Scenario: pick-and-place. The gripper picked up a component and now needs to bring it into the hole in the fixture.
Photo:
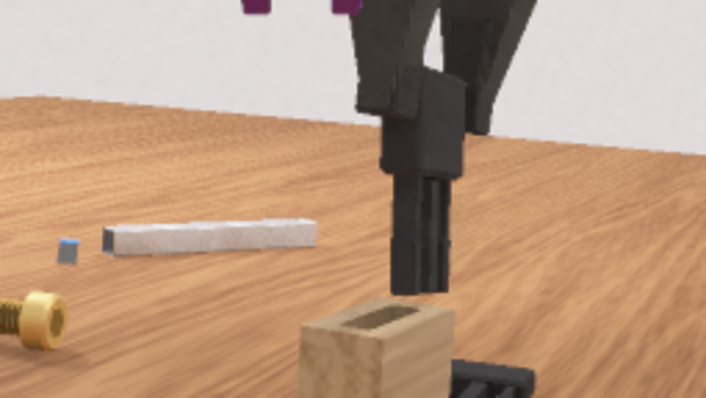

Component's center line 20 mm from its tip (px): x=423, y=163
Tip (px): x=420, y=293
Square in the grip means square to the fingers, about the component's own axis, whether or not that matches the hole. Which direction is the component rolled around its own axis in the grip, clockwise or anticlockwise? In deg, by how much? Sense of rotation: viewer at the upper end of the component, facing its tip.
Anticlockwise, 5°
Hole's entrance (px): x=381, y=316
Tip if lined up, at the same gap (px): x=383, y=295
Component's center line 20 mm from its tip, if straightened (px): x=429, y=164
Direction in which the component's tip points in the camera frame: [-0.02, 1.00, 0.02]
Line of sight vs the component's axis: 88°
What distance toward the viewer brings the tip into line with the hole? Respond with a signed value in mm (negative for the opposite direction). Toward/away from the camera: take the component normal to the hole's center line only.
3.8
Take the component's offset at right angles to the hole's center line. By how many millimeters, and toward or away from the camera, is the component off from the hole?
3.8 mm away from the camera.
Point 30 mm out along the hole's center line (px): x=395, y=119
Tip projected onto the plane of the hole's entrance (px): x=418, y=314
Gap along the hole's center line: 3.3 mm
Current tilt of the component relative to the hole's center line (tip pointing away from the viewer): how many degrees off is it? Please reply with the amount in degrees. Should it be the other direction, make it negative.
-8
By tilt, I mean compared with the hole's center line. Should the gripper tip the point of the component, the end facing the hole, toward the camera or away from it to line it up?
Away from it
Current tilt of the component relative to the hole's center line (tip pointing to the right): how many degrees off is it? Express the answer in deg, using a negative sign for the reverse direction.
3
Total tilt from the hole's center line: 9°
